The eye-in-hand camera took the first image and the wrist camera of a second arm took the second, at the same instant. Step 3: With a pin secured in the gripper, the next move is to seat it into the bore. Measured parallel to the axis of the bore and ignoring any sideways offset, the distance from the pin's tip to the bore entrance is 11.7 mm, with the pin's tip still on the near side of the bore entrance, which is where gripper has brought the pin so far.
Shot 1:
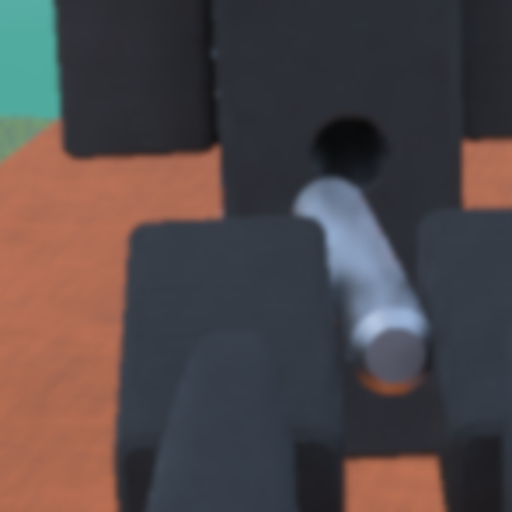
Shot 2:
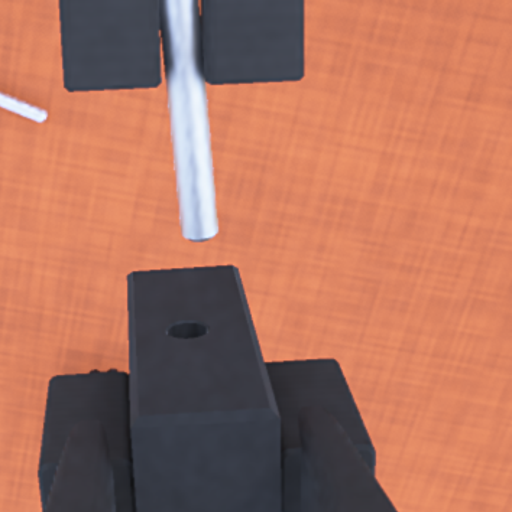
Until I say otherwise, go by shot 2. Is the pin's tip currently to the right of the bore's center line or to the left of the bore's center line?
right

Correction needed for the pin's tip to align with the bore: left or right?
left

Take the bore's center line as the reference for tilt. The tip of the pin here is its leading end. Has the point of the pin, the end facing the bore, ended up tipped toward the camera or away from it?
Away from it

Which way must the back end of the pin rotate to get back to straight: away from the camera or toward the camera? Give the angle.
Away from the camera, 4°

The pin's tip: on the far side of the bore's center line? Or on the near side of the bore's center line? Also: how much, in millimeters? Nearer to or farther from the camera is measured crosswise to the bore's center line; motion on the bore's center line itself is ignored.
0.3 mm to the far side

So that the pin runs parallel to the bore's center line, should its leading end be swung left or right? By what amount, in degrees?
3 degrees left

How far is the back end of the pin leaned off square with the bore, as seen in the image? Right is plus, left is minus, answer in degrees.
-3°
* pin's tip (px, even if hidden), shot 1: [329, 212]
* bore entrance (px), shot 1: [350, 154]
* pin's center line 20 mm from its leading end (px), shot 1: [369, 300]
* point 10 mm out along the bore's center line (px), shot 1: [360, 199]
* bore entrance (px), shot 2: [187, 329]
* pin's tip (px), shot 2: [200, 237]
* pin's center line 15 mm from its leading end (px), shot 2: [188, 114]
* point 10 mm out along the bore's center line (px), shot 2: [184, 252]
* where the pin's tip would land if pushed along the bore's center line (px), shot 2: [203, 327]
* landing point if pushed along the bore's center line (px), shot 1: [319, 158]

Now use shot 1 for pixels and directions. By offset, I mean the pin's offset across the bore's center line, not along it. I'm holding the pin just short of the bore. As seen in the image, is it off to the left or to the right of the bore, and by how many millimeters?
To the left, 2.0 mm

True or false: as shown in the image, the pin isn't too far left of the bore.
False
